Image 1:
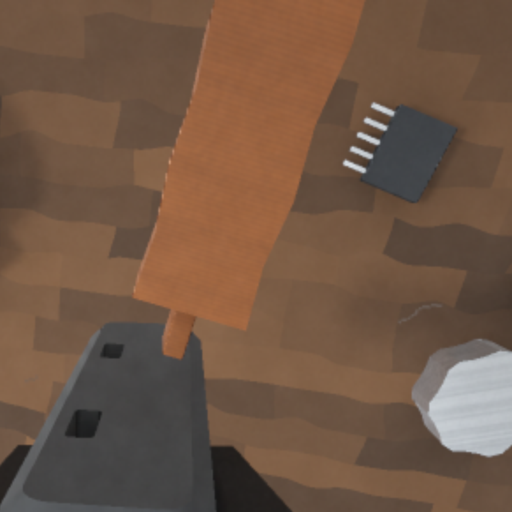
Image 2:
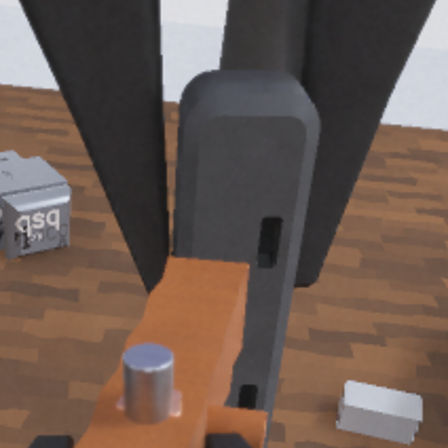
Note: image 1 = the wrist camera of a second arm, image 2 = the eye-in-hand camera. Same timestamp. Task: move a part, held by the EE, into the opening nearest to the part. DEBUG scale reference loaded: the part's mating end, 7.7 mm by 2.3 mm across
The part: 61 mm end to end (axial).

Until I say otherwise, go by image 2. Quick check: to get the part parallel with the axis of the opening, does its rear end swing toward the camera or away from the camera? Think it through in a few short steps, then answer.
Tip at (212, 288)
30 mm back along its center line: (173, 390)
If it were straight, that would be at (230, 397)
The difference has a component of 17.4 px toward the camera
At about 6.41 px/mm, that's 17.4 / 6.41 = 2.7 mm
Its rear end leans asin(2.7 / 30) = 5° that way, so its tip points away from the camera
Final answer: away
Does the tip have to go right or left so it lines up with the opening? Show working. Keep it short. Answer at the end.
Tip at (212, 288), opening at (269, 242)
Gap along the axis ≈ 8.3 mm
Pushed straight in, it lands at (208, 264)
Its miss has a component of 64.5 px left
Scale that way ≈ 6.23 px/mm
Offset = 64.5 / 6.23 = 10.4 mm
Final answer: right
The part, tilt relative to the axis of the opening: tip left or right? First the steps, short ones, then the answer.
Tip at (212, 288)
30 mm back along its center line: (173, 390)
If it were straight, that would be at (230, 397)
The difference has a component of 53.1 px left
At about 7.8 px/mm, that's 53.1 / 7.8 = 6.8 mm
Its rear end leans asin(6.8 / 30) = 13° that way, so its tip points right
Final answer: right
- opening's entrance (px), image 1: (84, 423)
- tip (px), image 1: (171, 347)
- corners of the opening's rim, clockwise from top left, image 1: (75, 409), (102, 410), (93, 438), (63, 436)
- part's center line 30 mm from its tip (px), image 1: (269, 41)
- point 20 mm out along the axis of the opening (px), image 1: (83, 239)
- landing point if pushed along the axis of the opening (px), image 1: (167, 415)
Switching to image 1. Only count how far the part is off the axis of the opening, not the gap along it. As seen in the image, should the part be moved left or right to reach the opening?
Left
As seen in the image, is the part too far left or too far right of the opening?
Too far right
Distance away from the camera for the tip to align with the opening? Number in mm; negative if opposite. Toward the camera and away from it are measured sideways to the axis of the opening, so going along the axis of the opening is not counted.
-3.1
